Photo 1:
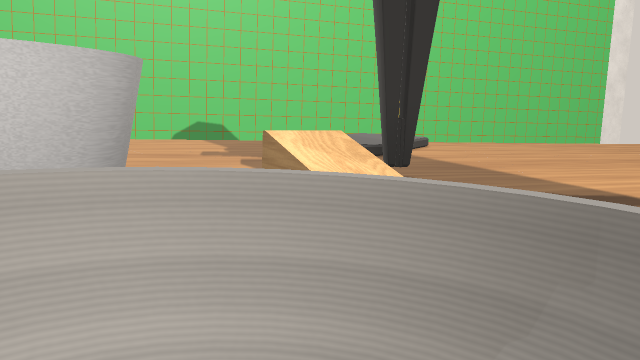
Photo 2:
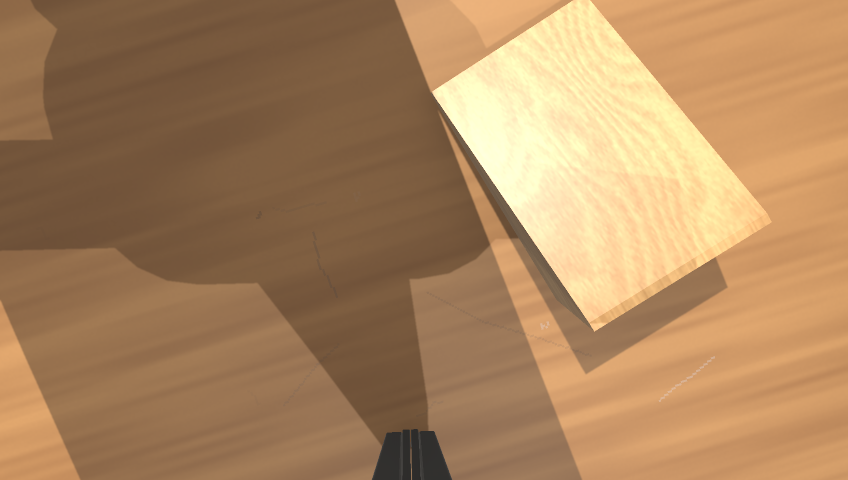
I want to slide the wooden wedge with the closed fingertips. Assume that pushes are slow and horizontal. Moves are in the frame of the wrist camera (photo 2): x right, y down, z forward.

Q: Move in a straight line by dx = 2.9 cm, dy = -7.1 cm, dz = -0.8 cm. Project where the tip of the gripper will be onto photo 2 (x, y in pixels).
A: (546, 130)

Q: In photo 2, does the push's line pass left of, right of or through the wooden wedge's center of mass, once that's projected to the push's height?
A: Left of it

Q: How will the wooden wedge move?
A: It slides, and turns clockwise by about 30° (seen from above).
